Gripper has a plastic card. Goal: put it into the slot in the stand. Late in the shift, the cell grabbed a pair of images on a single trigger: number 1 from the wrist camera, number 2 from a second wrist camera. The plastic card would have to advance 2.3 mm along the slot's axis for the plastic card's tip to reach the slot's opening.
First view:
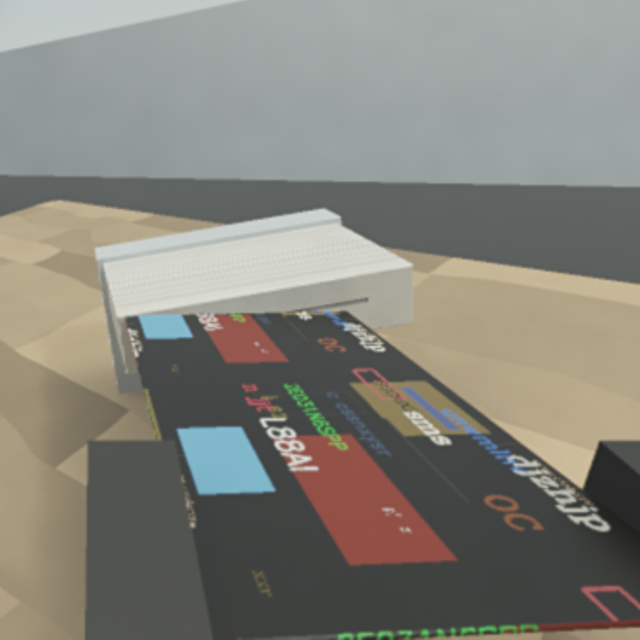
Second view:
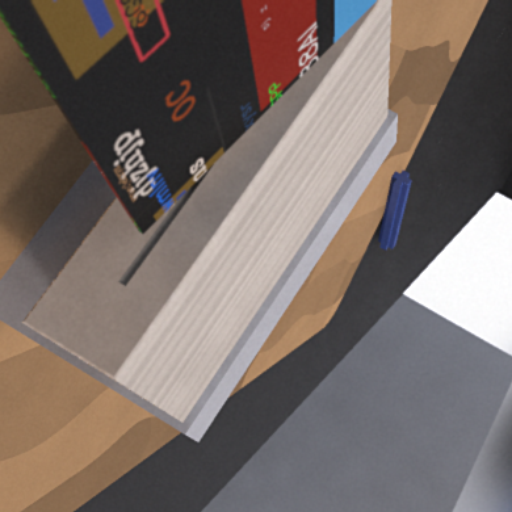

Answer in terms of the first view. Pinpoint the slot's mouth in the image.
x=260, y=318
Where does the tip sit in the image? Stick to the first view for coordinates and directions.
x=236, y=314
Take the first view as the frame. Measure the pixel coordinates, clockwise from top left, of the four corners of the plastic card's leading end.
x=130, y=315, x=341, y=310, x=340, y=314, x=130, y=318
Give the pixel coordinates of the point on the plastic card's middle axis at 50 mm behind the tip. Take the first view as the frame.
x=326, y=429
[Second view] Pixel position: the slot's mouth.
x=230, y=133
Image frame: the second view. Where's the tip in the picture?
x=272, y=102
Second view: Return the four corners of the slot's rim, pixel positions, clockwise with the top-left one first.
x=321, y=2, x=328, y=6, x=130, y=280, x=122, y=275
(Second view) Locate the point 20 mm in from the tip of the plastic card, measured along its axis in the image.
x=260, y=17
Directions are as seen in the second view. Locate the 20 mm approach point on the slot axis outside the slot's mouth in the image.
x=203, y=54
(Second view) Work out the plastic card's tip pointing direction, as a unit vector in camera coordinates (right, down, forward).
[-0.07, 0.26, 0.96]
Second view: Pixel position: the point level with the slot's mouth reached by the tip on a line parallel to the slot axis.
x=273, y=110
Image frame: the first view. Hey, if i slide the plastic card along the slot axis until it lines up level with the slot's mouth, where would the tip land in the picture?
x=233, y=310
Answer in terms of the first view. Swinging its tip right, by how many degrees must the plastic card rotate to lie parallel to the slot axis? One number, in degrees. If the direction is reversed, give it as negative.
-1.2
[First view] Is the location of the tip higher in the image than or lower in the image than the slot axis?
higher
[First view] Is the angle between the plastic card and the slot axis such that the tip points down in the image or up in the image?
down
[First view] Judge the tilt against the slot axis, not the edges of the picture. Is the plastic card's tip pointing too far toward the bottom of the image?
Yes
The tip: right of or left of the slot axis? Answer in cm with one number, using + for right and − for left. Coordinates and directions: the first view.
-0.70
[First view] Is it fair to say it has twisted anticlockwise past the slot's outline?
No
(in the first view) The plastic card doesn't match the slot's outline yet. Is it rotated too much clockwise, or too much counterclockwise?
It's rotated too much clockwise.
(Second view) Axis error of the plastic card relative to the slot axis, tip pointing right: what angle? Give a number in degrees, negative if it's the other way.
-2.4
